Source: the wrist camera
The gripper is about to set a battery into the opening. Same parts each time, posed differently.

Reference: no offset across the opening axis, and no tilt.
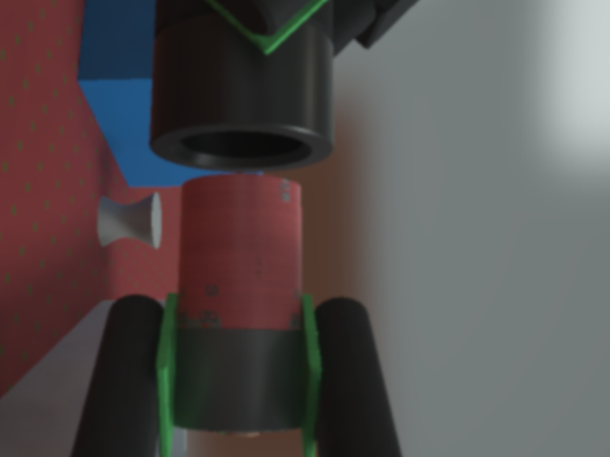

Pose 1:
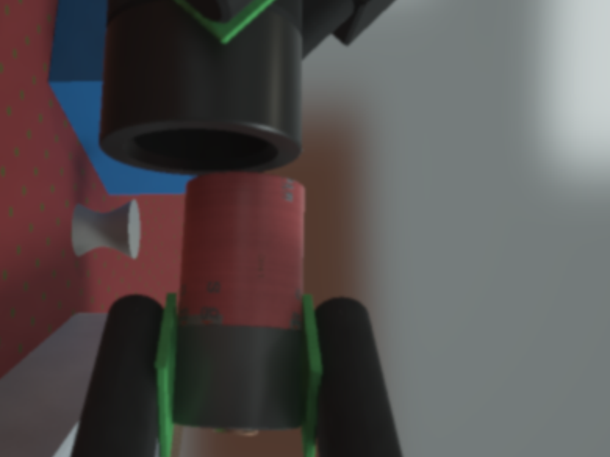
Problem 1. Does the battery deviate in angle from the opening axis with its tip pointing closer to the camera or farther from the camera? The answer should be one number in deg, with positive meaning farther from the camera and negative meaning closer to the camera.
1
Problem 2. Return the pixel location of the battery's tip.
[245, 186]
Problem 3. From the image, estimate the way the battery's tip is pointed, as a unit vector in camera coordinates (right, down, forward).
[0.04, -0.96, 0.27]

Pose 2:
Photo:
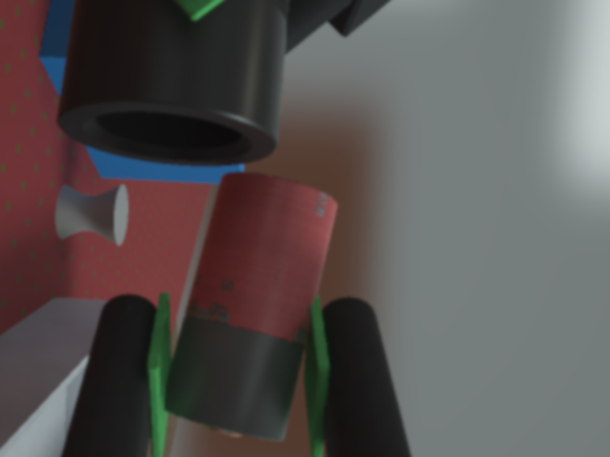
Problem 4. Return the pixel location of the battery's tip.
[279, 190]
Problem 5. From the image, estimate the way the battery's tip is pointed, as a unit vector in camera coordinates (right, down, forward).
[0.24, -0.94, 0.24]

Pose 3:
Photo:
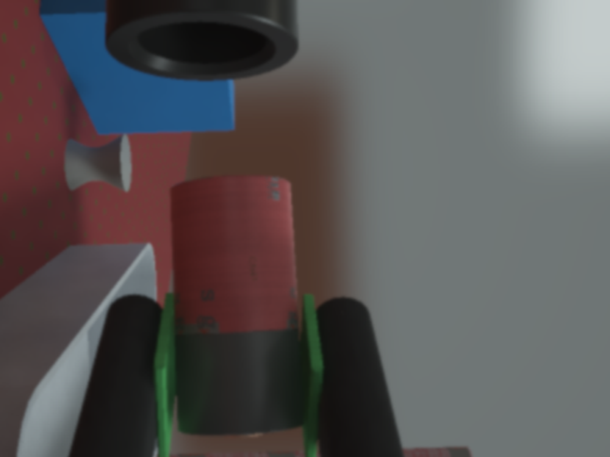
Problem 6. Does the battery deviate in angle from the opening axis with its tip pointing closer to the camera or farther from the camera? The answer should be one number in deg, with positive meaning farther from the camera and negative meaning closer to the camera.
0
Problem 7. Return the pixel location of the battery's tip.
[230, 186]
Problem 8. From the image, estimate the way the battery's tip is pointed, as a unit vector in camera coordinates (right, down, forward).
[-0.05, -0.98, 0.20]

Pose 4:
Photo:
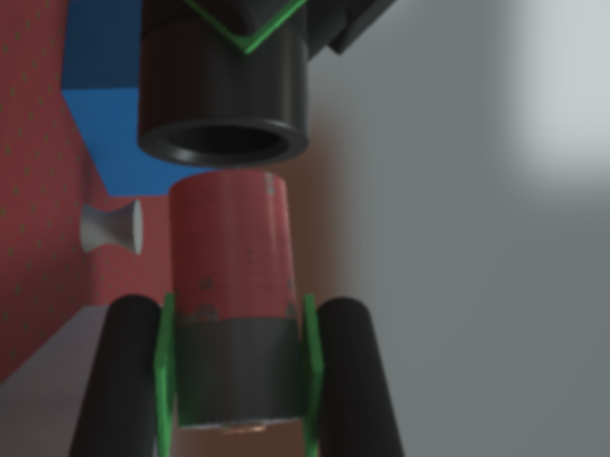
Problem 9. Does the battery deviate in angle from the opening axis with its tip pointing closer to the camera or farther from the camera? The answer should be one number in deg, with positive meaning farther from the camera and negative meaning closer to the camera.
5
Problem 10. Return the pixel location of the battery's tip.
[226, 188]
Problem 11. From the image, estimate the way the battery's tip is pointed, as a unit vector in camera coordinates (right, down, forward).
[-0.08, -0.94, 0.34]

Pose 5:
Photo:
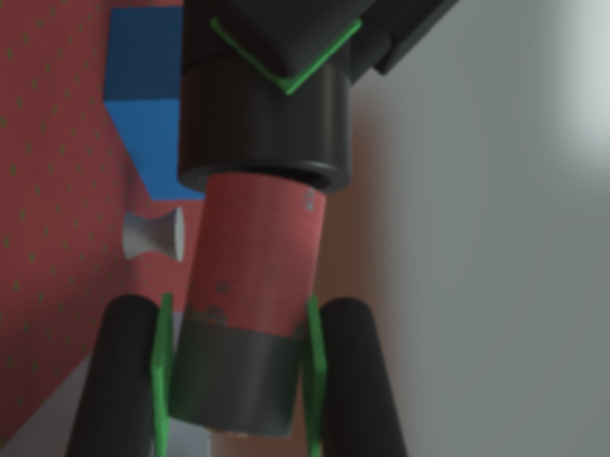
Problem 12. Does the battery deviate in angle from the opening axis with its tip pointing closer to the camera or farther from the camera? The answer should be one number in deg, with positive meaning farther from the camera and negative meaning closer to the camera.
0
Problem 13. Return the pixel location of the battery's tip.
[266, 188]
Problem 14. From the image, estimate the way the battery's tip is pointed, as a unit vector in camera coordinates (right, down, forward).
[0.17, -0.96, 0.23]

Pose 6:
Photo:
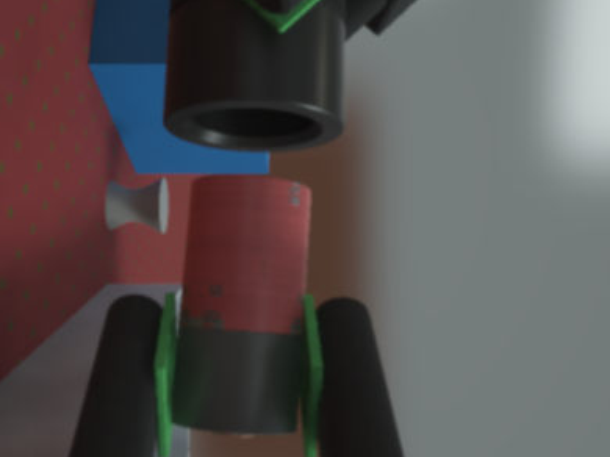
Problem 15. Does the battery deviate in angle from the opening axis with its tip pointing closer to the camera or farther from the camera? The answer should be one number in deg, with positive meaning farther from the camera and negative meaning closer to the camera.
-1
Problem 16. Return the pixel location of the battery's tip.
[251, 186]
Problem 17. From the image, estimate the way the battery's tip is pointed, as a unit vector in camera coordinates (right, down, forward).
[0.07, -0.97, 0.22]

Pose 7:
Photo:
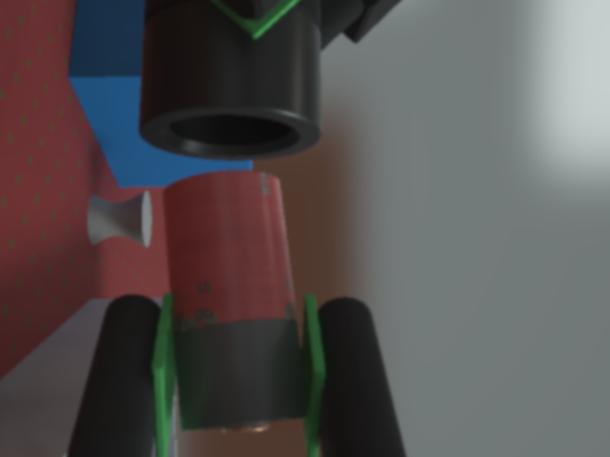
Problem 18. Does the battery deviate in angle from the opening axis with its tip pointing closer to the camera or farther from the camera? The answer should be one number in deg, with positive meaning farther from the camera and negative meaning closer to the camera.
4
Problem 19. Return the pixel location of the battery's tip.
[220, 187]
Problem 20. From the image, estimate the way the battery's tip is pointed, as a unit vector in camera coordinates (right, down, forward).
[-0.11, -0.95, 0.31]
